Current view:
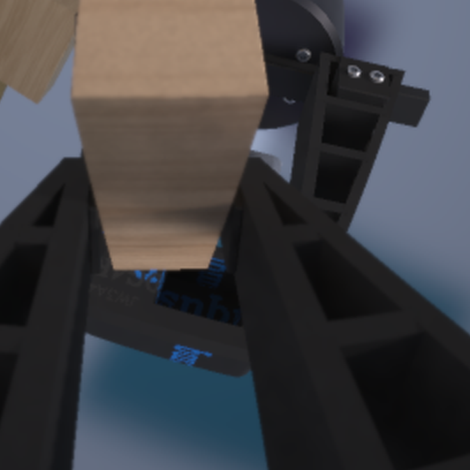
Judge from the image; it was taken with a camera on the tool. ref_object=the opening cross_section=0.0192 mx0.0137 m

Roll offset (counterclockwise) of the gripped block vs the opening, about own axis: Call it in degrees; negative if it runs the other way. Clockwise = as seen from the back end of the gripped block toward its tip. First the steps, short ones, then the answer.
Across its tip, its midline runs from (114, 239) to (206, 238)
Matched to the opening, that would run from (117, 226) to (204, 252)
So it's rolled about 18° counterclockwise
=> 18
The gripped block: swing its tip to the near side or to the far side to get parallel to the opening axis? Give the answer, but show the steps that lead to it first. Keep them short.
If it were straight, the gripped block would be seen about 23° from end-on
It's seen about 16° from end-on
Its back end leans 23 - 16 = 7° to the near side, so its tip points to the far side
=> Near side
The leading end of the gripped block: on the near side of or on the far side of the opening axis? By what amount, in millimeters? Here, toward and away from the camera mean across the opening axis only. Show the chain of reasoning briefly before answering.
Tip at (160, 239), opening at (206, 286)
Gap along the axis ≈ 11.8 mm
Pushed straight in, it lands at (157, 260)
Its miss has a component of 15.7 px to the far side
Scale that way ≈ 4.32 px/mm
Offset = 15.7 / 4.32 = 3.6 mm
=> 3.6 mm to the far side
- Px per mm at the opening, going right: 4.8
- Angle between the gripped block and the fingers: 53°
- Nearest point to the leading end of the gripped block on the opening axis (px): (213, 268)
